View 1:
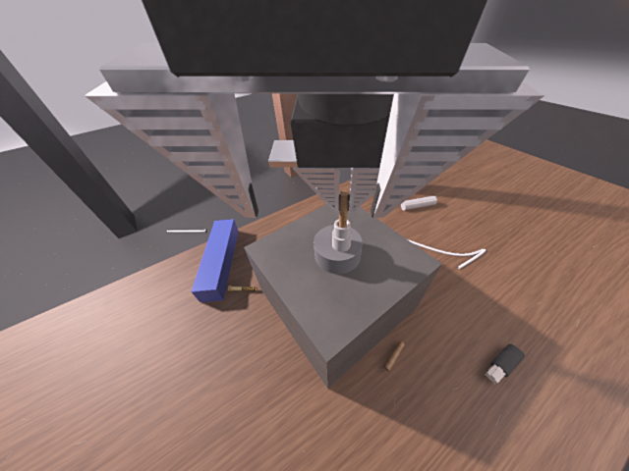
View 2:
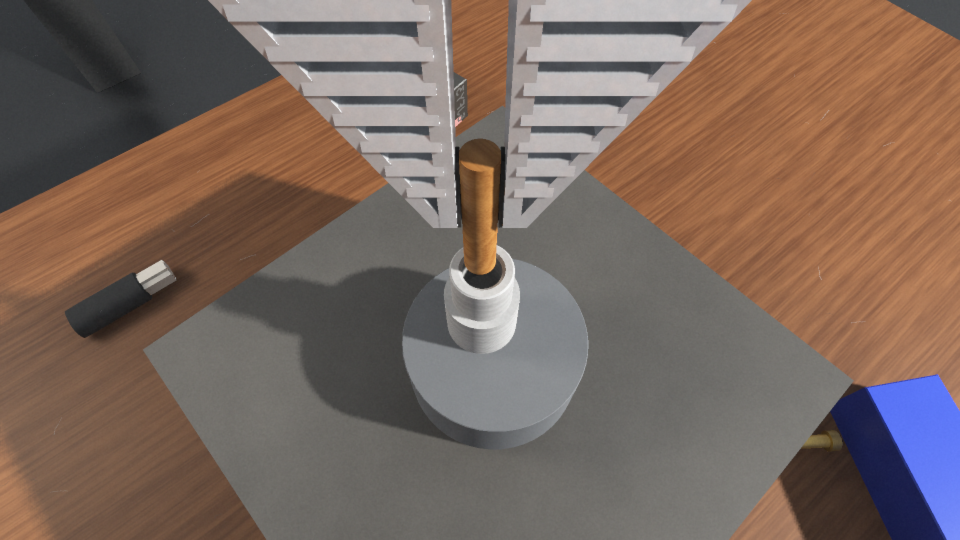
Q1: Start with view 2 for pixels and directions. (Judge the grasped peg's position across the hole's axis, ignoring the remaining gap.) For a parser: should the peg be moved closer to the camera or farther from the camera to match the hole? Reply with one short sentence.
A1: It should be moved closer to the camera.
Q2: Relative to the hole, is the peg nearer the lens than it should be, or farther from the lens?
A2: Farther
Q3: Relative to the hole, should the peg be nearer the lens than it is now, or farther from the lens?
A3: Nearer
